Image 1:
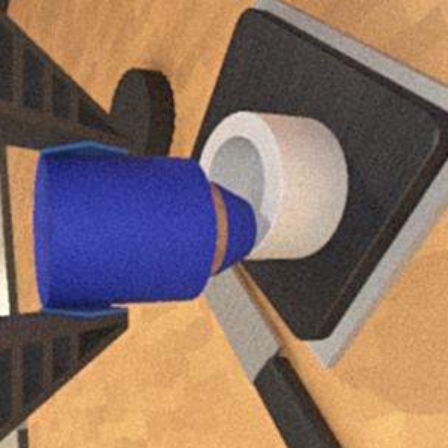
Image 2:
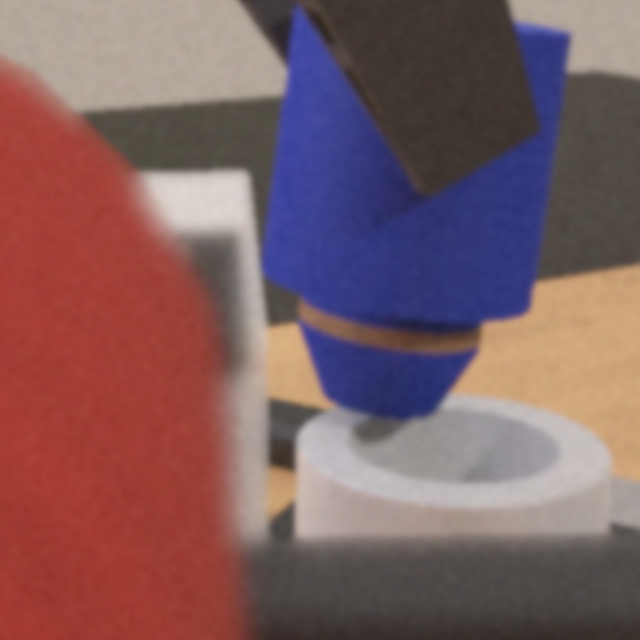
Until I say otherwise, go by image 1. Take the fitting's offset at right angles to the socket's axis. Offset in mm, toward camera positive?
8 mm

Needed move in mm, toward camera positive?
-8 mm

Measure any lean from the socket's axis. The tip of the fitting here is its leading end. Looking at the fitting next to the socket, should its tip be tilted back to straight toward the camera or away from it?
Its tip should be tilted back away from the camera.

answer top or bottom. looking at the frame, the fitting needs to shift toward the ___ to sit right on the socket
top
